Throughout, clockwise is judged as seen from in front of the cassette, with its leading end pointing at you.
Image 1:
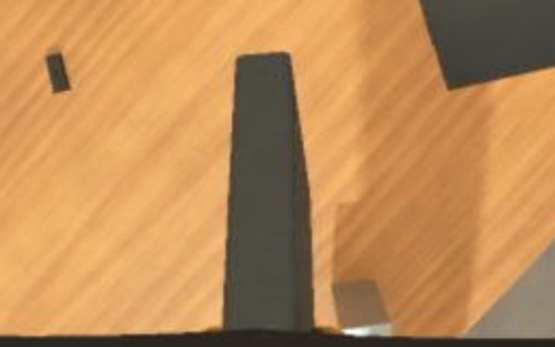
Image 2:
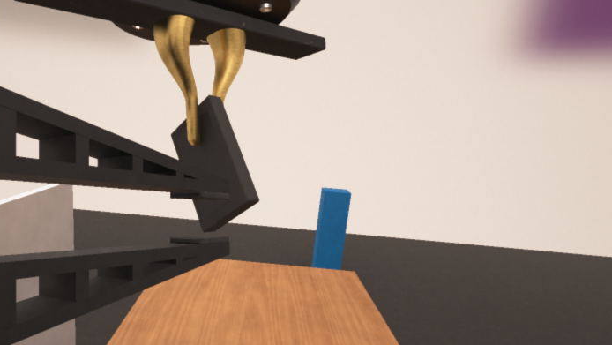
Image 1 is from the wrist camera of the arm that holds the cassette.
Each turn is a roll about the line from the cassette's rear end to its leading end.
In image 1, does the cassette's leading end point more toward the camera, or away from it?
Away

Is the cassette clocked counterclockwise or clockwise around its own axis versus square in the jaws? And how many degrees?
Clockwise, 7 degrees
